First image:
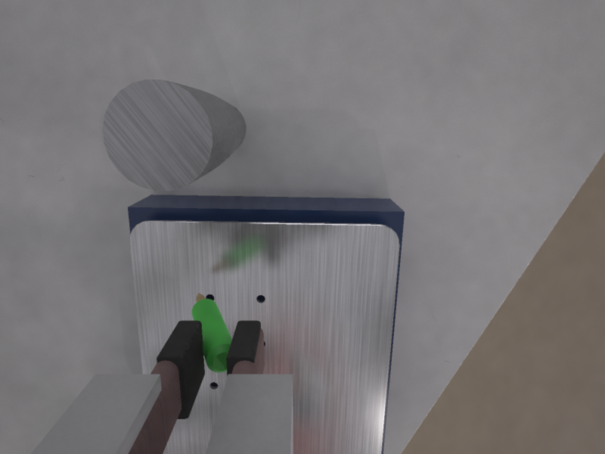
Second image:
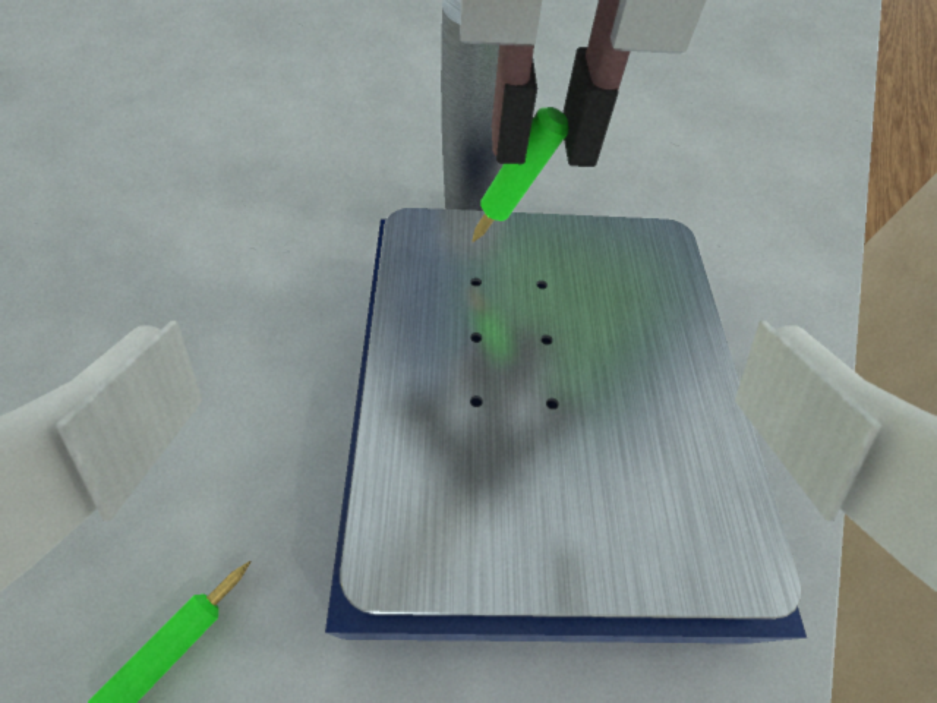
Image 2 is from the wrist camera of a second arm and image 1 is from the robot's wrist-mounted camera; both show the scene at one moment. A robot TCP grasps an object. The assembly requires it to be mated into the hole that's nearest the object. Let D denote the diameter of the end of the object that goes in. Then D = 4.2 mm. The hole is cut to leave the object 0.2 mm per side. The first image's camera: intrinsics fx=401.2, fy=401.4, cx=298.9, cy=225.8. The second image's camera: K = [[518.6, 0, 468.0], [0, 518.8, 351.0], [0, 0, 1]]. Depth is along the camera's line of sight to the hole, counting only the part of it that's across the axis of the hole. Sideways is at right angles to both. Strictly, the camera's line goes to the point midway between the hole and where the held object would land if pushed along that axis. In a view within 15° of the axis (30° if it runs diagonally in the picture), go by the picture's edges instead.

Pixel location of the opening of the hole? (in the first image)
(209, 298)

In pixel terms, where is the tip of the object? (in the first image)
(198, 293)

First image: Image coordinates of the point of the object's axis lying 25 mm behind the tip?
(207, 317)

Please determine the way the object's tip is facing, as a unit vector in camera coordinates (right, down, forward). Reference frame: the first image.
[-0.37, -0.25, 0.89]

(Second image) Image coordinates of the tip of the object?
(472, 241)

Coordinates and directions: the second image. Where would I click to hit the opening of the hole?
(476, 282)

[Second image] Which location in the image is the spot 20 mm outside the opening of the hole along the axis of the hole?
(479, 246)

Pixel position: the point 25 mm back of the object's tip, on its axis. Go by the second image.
(503, 195)

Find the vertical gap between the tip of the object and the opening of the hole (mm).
13.1 mm

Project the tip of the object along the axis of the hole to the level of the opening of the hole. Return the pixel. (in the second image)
(470, 265)

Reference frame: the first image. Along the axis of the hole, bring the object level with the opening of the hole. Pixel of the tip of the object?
(204, 282)

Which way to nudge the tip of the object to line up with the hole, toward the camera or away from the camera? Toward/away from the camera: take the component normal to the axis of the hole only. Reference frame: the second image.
toward

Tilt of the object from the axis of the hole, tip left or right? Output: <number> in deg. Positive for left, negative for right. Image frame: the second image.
+22

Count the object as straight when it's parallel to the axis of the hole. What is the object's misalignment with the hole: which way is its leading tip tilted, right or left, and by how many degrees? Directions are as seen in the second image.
Left, 22 degrees

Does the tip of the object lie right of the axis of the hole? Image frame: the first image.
no
